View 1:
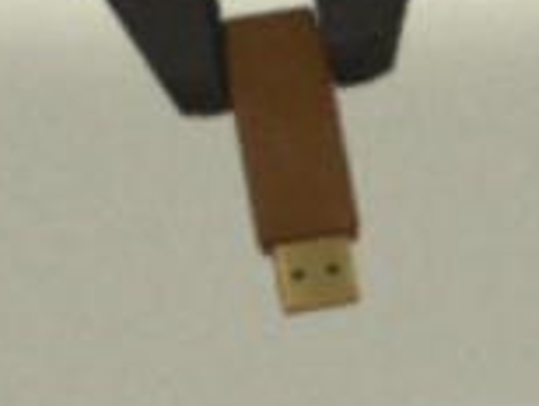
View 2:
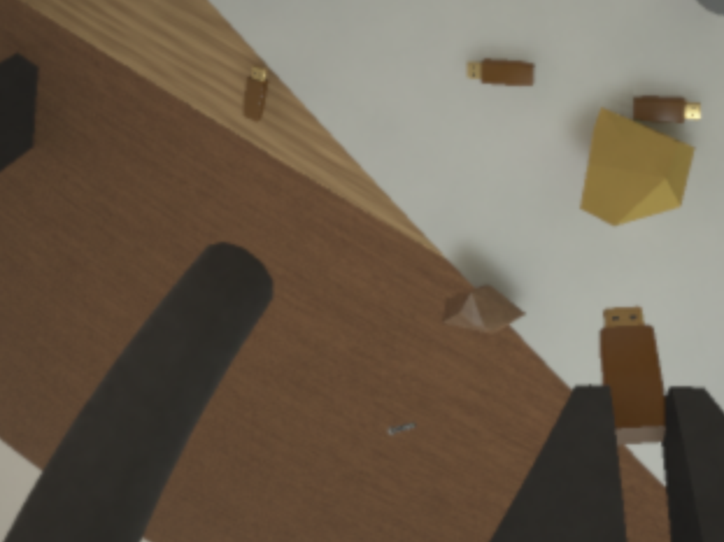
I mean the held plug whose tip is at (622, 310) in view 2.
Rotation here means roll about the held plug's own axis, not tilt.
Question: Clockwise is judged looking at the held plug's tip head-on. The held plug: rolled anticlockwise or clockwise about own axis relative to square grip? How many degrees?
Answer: Clockwise, 7.2°
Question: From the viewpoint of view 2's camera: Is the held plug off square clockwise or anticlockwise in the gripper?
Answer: Anticlockwise
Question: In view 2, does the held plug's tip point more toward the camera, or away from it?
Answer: Away
